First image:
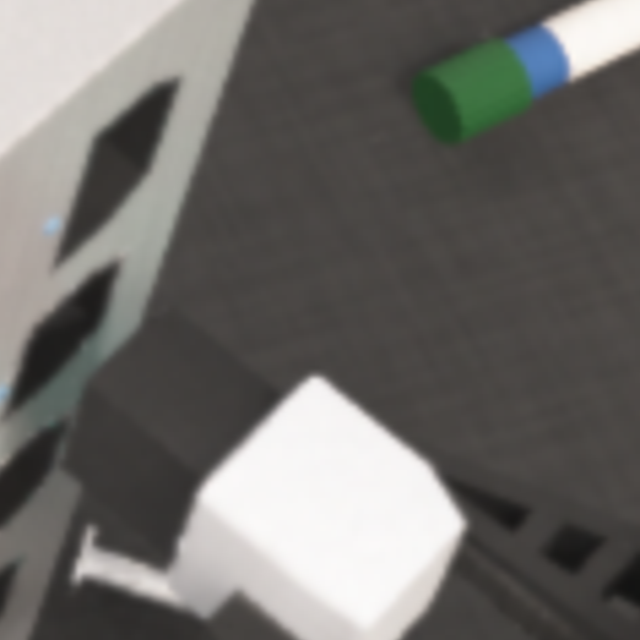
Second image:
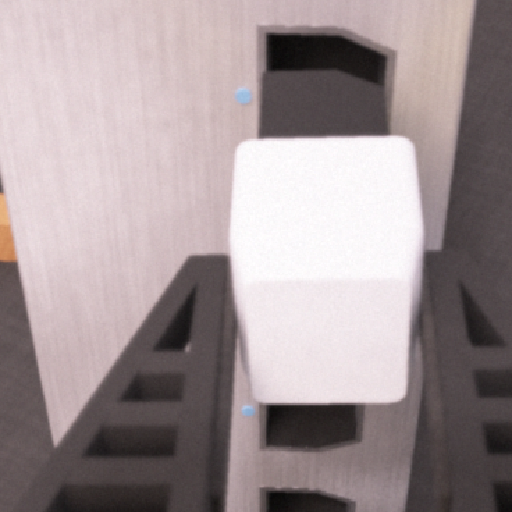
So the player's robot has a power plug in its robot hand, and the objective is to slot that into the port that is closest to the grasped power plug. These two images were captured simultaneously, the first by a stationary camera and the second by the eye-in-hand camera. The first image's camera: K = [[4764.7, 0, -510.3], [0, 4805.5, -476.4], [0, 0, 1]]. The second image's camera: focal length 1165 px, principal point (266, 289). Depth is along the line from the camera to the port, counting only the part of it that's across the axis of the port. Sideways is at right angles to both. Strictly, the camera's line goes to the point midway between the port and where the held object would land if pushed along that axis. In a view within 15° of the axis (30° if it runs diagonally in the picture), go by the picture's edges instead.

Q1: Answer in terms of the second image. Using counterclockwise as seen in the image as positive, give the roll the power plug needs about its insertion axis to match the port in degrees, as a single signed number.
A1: -2.7
